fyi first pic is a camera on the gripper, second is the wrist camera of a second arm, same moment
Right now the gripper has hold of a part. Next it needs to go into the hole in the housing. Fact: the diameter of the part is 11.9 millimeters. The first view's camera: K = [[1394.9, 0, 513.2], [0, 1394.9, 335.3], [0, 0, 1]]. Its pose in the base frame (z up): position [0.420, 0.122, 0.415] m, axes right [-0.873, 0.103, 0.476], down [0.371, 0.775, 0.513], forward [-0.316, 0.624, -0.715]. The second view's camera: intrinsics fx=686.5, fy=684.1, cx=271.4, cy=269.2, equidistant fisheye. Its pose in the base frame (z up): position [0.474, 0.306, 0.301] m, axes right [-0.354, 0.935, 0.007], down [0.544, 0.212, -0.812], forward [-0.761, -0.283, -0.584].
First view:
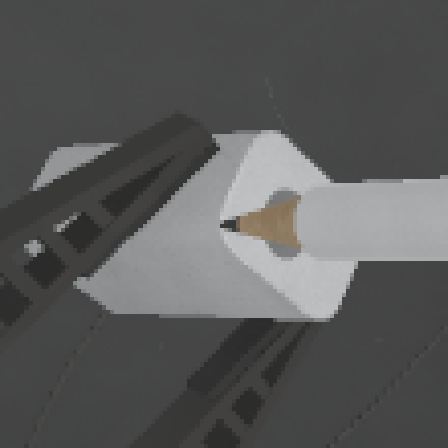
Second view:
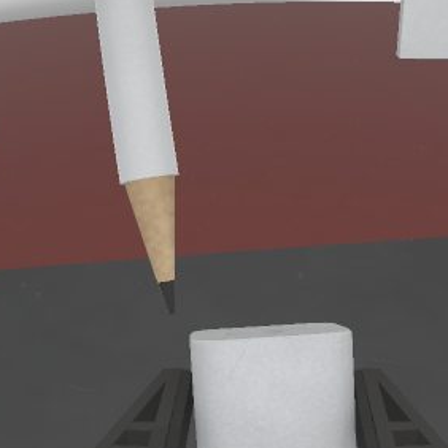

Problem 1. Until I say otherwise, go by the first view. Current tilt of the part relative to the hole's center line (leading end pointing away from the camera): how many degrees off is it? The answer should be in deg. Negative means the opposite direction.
7.8
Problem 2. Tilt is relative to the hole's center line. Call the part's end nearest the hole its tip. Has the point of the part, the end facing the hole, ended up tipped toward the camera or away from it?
Away from it
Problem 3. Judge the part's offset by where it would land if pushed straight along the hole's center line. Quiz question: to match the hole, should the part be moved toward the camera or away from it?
Away from it
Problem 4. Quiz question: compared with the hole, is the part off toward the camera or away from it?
Toward it
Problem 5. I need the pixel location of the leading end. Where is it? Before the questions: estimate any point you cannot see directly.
[222, 225]
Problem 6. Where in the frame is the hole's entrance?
[286, 223]
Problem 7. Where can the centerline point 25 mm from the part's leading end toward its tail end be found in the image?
[314, 222]
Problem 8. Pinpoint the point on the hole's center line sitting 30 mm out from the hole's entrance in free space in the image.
[411, 221]
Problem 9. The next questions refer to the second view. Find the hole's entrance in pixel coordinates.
[254, 332]
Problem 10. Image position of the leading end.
[171, 313]
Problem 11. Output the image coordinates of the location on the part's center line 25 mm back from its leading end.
[151, 191]
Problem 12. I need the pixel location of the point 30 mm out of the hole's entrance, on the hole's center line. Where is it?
[247, 197]
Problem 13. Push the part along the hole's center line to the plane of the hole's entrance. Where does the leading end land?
[173, 343]
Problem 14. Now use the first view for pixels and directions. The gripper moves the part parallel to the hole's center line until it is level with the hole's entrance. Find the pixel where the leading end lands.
[197, 225]
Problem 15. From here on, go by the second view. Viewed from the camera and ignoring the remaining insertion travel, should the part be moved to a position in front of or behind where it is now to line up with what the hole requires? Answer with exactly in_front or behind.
behind
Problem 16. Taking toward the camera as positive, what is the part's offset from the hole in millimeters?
12.6 mm
